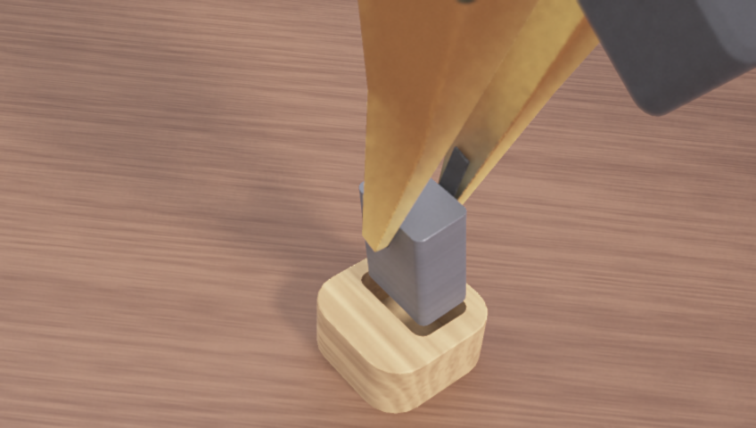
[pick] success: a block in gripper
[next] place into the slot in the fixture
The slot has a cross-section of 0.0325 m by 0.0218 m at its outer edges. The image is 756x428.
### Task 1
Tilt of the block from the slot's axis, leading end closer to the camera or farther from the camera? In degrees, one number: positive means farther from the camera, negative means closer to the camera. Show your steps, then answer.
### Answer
If it were straight, the block would be seen about 42° from end-on
It's seen about 38° from end-on
Its top leans 42 - 38 = 4° closer to the camera, so its leading end points farther from the camera
Answer: 4

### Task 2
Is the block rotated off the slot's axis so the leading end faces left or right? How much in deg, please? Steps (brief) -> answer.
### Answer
Leading end at (416, 284)
30 mm back along its center line: (413, 222)
If it were straight, that would be at (423, 218)
The difference has a component of 10.2 px left
At about 3.32 px/mm, that's 10.2 / 3.32 = 3.1 mm
Its top leans asin(3.1 / 30) = 6° that way, so its leading end points right
Answer: 6° right

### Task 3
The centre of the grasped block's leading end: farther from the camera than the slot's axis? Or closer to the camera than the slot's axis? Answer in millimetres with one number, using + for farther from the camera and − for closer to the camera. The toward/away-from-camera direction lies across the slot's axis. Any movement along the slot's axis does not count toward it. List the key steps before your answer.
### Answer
Leading end at (416, 284), slot at (413, 293)
Gap along the axis ≈ 3.3 mm
Pushed straight in, it lands at (415, 290)
Its miss has a component of 2.5 px farther from the camera
Scale that way ≈ 2.31 px/mm
Offset = 2.5 / 2.31 = 1.1 mm
Answer: 1.1

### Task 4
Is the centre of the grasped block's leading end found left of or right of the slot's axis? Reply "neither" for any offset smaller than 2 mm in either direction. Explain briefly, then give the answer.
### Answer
Leading end at (416, 284), slot at (413, 293)
Gap along the axis ≈ 3.3 mm
Pushed straight in, it lands at (415, 290)
Its miss has a component of 2.3 px right
Scale that way ≈ 3.07 px/mm
Offset = 2.3 / 3.07 = 0.7 mm
Answer: neither

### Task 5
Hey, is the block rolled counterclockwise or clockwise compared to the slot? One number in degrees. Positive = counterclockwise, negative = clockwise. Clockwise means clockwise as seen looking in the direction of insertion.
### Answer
-2
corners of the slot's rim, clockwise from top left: (356, 278), (406, 249), (471, 308), (420, 340)
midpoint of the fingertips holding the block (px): (410, 224)
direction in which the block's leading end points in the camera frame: [0.07, 0.67, 0.74]
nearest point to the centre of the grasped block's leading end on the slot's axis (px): (414, 286)
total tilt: 7°
